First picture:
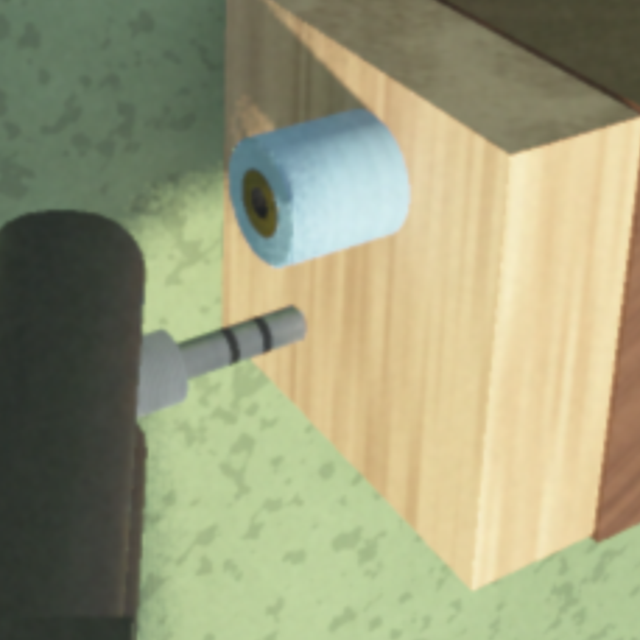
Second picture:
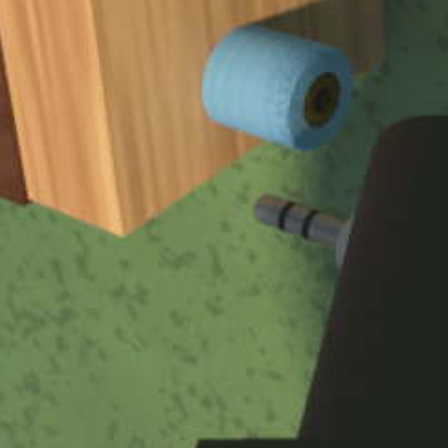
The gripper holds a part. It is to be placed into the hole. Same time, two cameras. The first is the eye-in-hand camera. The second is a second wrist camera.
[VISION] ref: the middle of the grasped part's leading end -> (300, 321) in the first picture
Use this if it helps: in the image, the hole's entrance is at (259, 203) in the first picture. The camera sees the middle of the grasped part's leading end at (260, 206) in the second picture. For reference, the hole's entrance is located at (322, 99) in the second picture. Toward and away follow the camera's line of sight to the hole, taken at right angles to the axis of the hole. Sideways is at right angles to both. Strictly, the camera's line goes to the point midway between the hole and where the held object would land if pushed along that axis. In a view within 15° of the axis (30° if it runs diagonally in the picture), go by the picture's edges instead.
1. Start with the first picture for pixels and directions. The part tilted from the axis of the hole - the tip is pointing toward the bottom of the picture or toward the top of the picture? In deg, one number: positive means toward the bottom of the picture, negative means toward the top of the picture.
0

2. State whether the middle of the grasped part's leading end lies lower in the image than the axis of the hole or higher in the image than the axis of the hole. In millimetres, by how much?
Lower, 12.5 mm

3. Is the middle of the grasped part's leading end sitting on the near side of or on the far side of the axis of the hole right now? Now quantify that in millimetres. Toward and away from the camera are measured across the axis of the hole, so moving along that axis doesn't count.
Near side, 18.5 mm
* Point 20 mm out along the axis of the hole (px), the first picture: (94, 250)
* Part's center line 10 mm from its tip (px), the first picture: (209, 352)
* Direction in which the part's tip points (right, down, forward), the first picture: [0.86, -0.17, 0.48]
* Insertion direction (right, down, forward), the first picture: [0.86, -0.17, 0.48]
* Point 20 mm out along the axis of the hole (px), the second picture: (442, 136)
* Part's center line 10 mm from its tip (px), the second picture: (326, 230)
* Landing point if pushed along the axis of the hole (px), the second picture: (205, 186)
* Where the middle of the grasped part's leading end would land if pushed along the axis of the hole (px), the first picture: (376, 295)
